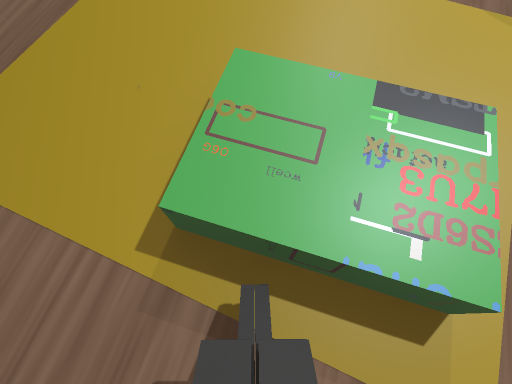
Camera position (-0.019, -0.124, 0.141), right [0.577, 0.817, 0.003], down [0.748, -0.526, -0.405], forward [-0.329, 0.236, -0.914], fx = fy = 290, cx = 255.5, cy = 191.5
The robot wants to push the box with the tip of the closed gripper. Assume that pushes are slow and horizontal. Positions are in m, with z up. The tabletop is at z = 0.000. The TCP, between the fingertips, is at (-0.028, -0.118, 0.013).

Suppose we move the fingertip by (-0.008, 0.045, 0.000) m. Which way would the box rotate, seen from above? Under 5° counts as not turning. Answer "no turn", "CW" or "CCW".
CCW
